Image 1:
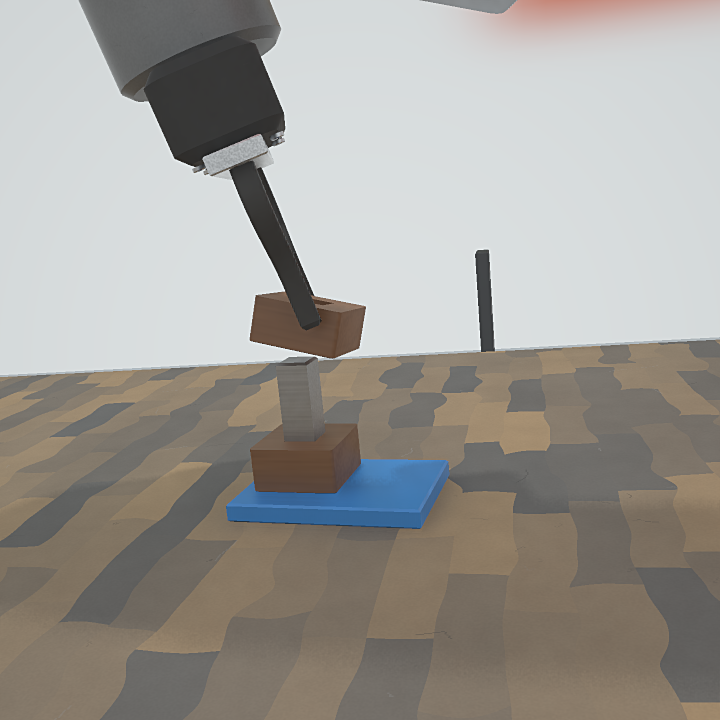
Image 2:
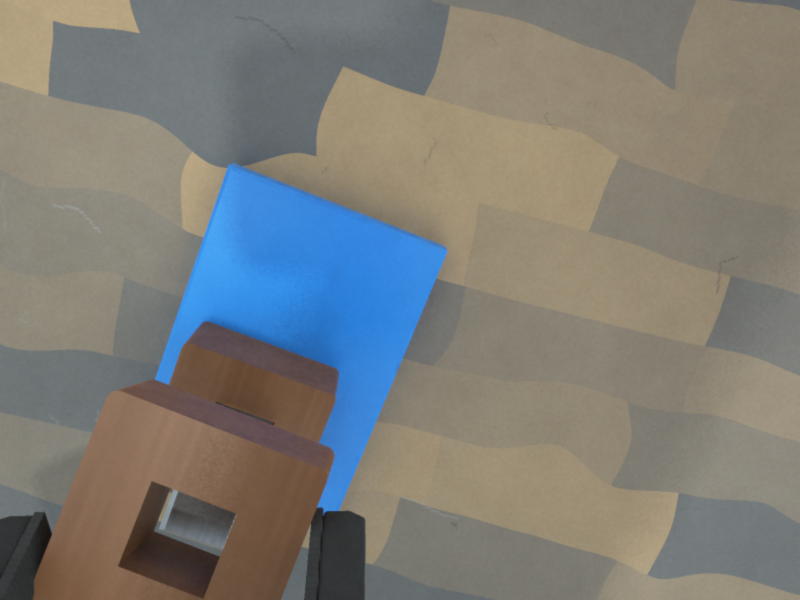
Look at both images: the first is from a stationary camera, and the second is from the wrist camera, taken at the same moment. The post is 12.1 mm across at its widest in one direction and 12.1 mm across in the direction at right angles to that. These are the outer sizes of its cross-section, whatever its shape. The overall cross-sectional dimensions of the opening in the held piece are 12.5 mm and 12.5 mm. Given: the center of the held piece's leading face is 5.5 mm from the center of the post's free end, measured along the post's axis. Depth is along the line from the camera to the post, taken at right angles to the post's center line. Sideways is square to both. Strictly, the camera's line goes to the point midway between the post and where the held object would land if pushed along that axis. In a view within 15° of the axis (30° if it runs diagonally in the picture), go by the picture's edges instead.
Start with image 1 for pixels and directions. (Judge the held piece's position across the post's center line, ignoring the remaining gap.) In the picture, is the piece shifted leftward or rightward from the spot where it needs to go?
It's shifted rightward.
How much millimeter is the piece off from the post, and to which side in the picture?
4.0 mm to the right
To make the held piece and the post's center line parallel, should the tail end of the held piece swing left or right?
Left
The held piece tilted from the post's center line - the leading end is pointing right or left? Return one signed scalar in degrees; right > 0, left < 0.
-15
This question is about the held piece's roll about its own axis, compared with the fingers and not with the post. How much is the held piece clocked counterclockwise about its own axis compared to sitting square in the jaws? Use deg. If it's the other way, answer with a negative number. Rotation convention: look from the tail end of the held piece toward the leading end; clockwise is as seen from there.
-22
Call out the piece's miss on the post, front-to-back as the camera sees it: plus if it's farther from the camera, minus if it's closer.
-1.8 mm
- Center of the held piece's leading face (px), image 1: (306, 344)
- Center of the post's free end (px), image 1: (296, 359)
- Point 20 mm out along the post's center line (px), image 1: (290, 306)
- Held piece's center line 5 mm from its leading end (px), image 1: (308, 331)
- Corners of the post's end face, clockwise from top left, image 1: (278, 363), (289, 356), (314, 356), (304, 362)
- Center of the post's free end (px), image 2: (203, 513)
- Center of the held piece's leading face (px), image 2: (205, 508)
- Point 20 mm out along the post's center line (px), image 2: (171, 586)
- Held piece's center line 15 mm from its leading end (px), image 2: (180, 537)
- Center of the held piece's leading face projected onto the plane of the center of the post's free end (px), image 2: (212, 491)
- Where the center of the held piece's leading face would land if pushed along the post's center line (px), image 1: (307, 359)
